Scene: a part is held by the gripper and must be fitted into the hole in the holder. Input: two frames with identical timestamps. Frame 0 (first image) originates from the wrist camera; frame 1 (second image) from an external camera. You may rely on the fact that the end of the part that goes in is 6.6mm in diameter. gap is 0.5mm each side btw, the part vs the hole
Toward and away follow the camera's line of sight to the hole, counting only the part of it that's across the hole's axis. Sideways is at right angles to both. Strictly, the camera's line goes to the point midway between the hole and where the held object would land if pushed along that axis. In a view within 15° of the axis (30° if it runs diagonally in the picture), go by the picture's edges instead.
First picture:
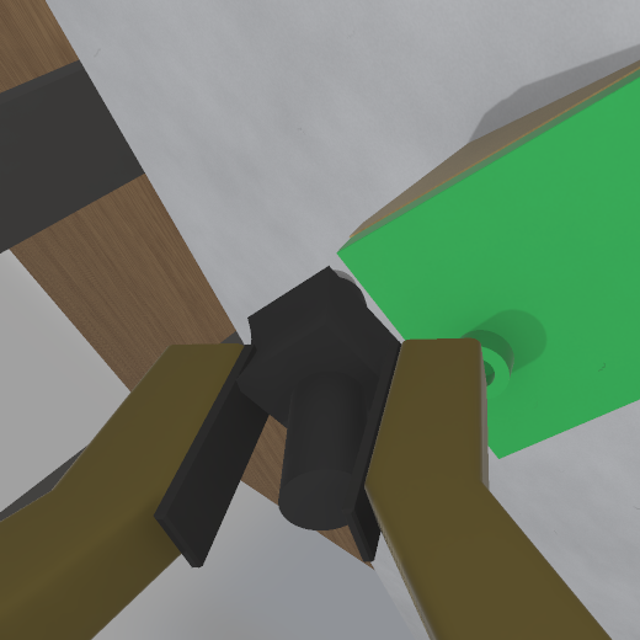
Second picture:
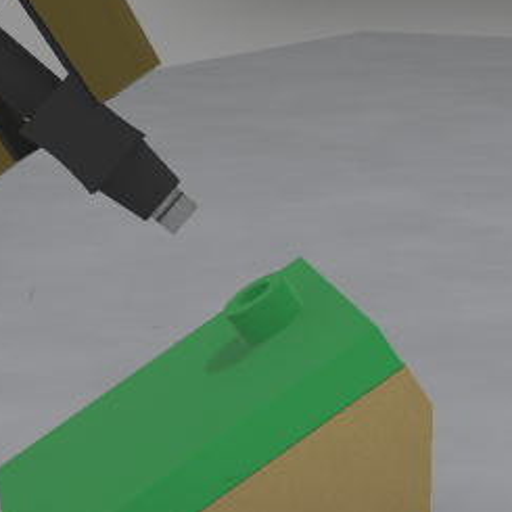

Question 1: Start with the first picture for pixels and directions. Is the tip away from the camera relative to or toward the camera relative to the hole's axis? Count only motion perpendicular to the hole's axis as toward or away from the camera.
Toward

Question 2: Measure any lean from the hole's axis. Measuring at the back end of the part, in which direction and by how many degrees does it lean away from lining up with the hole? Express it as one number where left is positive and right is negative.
-18°

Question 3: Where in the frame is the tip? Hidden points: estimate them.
[335, 287]

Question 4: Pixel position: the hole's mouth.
[477, 373]

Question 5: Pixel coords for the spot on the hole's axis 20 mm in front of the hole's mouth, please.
[458, 428]

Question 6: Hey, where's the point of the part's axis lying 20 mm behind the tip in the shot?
[331, 357]

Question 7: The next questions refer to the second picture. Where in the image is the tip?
[186, 220]

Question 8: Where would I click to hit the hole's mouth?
[252, 293]

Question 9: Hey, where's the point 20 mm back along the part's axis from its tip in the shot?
[94, 142]

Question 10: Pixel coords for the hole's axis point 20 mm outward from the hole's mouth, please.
[195, 210]

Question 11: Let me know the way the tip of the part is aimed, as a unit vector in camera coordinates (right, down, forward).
[0.75, 0.64, 0.16]

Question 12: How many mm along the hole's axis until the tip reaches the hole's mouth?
27.9 mm

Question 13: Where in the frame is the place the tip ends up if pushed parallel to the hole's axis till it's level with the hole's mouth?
[275, 349]

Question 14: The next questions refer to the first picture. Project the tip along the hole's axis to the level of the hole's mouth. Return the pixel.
[388, 226]
